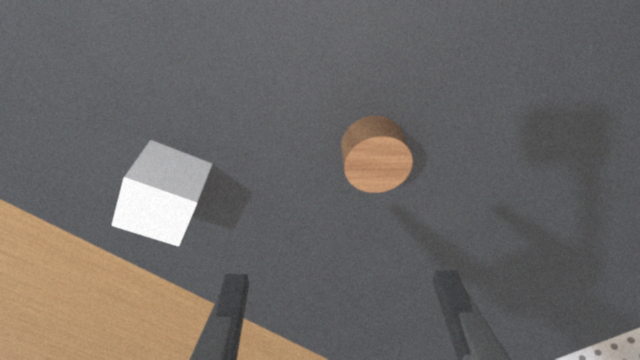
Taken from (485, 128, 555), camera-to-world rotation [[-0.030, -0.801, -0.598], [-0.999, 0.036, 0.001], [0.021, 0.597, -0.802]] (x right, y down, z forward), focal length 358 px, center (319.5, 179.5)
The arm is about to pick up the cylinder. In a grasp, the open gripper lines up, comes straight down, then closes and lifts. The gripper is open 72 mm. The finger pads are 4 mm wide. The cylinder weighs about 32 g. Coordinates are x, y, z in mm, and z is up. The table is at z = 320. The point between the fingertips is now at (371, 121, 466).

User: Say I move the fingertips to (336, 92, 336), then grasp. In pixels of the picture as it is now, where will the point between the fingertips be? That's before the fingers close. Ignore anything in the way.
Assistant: (368, 162)

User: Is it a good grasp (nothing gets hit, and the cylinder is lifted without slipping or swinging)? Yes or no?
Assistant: Yes

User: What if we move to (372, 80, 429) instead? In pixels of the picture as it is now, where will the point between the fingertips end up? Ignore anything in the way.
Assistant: (422, 209)

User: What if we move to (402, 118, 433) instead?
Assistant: (343, 161)
